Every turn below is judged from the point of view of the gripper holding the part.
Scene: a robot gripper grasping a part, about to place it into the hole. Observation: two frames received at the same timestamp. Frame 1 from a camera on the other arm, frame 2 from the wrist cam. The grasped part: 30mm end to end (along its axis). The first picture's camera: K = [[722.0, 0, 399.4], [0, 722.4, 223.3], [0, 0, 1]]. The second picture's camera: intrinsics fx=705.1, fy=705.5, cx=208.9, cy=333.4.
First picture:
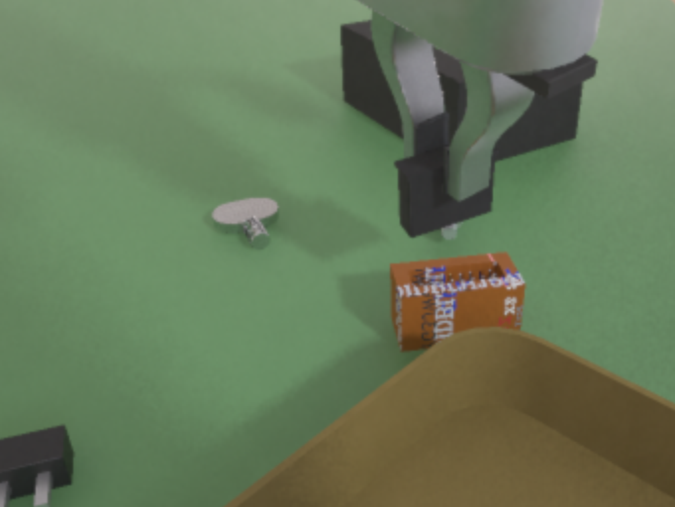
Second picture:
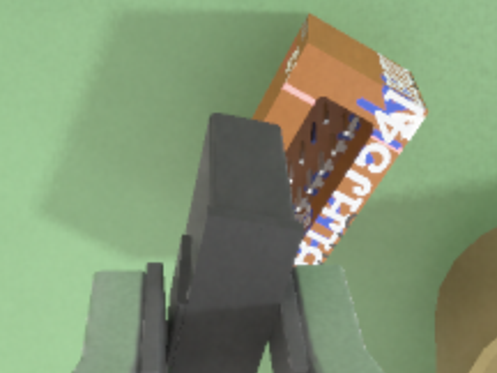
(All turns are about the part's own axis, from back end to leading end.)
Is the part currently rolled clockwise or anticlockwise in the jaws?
Clockwise

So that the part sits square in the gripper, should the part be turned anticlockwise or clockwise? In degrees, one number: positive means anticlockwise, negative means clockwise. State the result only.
12

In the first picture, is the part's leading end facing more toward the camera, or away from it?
Away
